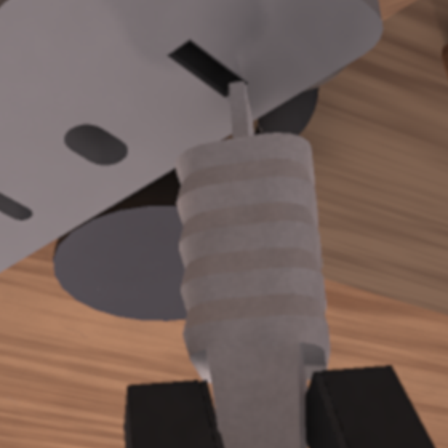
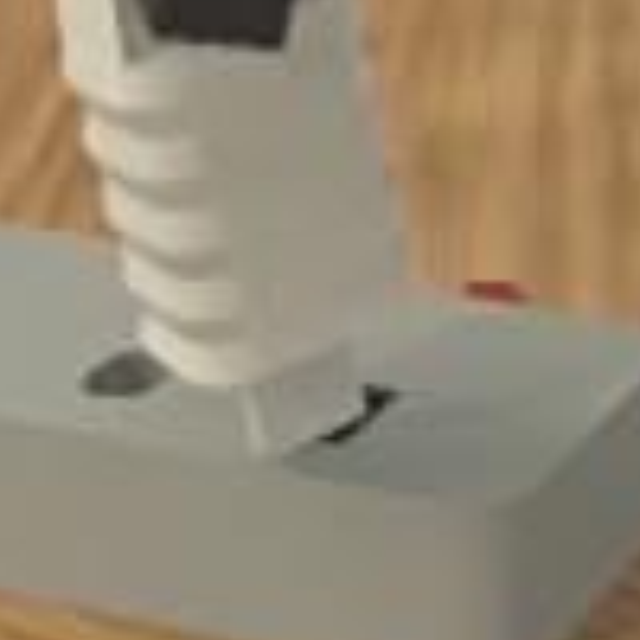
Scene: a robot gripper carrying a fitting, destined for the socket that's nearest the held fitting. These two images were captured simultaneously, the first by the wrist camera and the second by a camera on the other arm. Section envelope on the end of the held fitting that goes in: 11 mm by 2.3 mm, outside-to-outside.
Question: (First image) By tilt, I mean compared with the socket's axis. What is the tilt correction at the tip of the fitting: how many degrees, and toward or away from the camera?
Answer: 11° away from the camera

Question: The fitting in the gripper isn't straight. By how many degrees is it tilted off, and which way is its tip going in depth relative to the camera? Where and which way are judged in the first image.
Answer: 11°, tip toward the camera

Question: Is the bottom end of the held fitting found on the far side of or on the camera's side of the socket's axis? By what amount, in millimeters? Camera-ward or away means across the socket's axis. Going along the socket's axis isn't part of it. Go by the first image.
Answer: far side, 6.1 mm

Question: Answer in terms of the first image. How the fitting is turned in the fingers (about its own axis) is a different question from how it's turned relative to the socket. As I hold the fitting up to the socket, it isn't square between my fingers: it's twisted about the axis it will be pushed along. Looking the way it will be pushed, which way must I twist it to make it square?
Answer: Clockwise

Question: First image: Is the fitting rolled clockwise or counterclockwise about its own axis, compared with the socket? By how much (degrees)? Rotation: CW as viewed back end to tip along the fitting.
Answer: clockwise, 32°

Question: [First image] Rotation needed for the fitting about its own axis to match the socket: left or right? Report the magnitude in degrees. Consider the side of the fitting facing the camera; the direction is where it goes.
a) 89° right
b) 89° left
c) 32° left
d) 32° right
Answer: c

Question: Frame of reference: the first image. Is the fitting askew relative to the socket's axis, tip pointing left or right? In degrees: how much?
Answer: left, 1°
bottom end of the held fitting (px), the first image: (240, 100)
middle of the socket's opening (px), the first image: (208, 69)
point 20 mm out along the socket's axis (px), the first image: (211, 175)
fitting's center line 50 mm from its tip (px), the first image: (263, 419)
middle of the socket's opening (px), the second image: (351, 413)
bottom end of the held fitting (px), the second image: (312, 433)
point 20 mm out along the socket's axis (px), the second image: (343, 212)
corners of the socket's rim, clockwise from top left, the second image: (305, 435), (364, 387), (395, 392), (337, 441)
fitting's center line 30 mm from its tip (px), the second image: (237, 138)
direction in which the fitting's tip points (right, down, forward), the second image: [0.20, 0.78, 0.59]
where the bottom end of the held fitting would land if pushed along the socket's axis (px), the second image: (312, 445)
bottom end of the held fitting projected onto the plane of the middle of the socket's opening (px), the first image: (240, 94)
